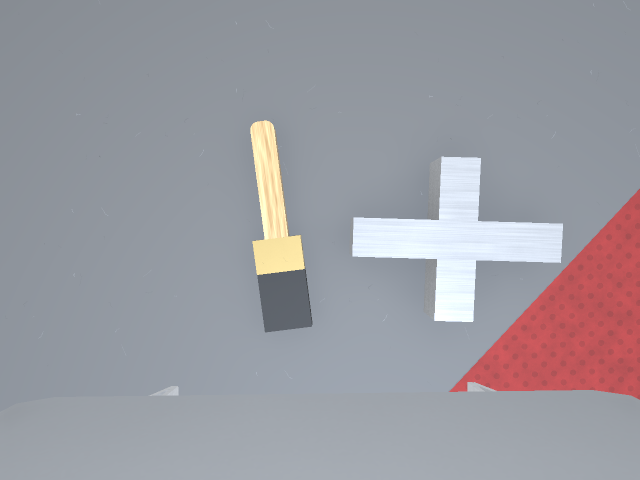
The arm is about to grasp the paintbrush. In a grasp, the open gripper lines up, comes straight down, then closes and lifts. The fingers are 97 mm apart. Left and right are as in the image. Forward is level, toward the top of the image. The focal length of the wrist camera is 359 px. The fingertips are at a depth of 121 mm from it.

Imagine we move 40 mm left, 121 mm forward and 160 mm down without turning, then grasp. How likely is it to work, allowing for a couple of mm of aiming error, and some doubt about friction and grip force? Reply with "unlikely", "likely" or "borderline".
likely

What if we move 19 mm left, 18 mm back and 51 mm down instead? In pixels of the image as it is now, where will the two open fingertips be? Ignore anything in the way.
(181, 381) and (384, 378)

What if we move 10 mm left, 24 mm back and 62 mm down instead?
(208, 381) and (397, 379)

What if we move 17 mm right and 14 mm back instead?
(230, 434) and (518, 431)

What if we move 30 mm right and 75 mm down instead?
(288, 328) and (466, 326)
